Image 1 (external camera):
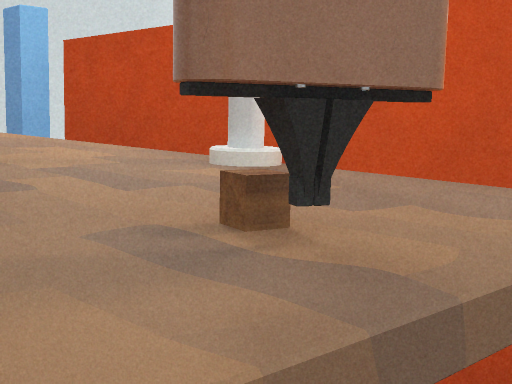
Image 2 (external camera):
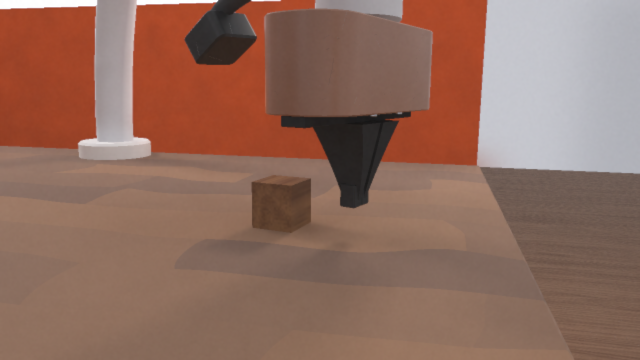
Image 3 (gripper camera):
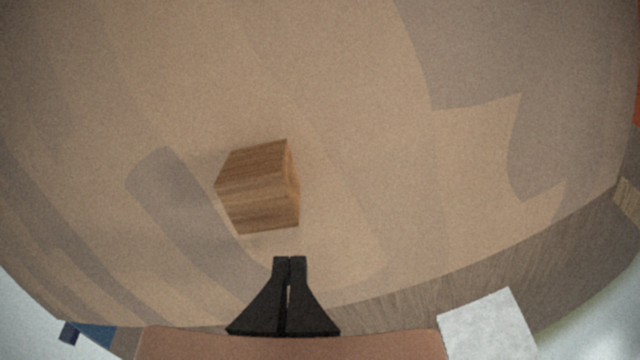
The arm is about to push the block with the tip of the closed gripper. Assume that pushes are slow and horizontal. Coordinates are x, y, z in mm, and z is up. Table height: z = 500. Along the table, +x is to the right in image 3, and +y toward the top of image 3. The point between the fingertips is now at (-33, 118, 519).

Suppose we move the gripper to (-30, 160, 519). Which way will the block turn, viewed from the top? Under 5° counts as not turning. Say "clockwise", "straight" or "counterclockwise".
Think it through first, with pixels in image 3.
The push goes from (290, 261) to (289, 206).
In image 3, it goes mostly up.
The center of mass is at (262, 186). Projected to the push's height, it's at (260, 191).
The push's line passes right of the center of mass.
Pushing up, right of the center of mass, turns it counterclockwise.
Answer: counterclockwise
